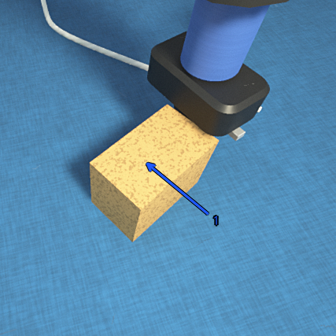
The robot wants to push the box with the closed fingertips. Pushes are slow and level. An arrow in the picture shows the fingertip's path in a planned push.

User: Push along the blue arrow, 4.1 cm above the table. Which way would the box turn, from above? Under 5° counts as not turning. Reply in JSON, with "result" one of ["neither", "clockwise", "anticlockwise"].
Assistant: {"result": "neither"}
